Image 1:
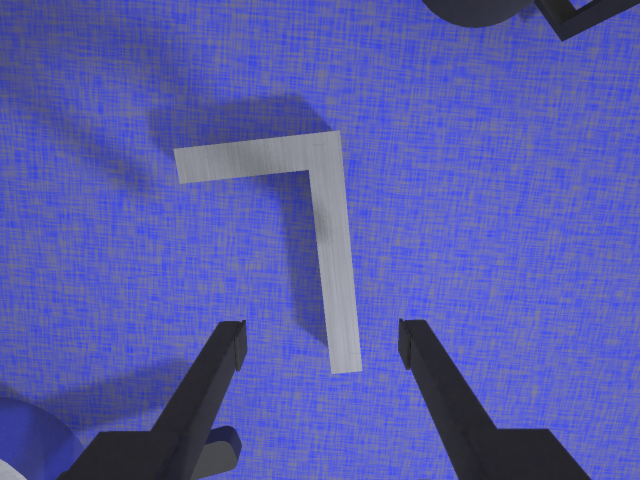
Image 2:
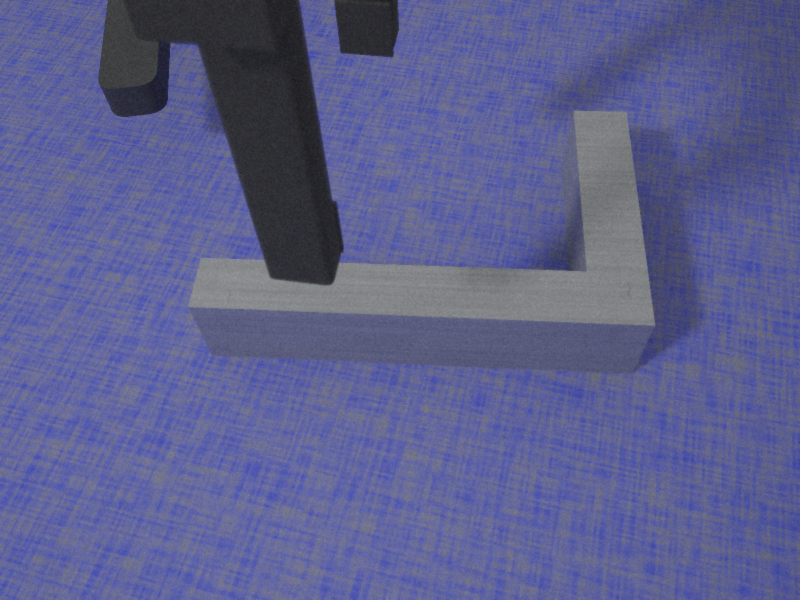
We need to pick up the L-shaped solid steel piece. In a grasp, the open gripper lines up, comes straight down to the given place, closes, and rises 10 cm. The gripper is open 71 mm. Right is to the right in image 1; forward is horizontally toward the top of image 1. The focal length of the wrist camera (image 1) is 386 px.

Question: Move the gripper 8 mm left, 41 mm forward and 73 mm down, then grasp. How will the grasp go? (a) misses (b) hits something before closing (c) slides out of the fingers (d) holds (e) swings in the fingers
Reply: d

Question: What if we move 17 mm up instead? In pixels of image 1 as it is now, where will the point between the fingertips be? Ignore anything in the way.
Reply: (322, 352)

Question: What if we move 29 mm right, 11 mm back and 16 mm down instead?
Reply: (379, 341)

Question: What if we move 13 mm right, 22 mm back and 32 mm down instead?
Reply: (346, 346)

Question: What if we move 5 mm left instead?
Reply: (310, 334)
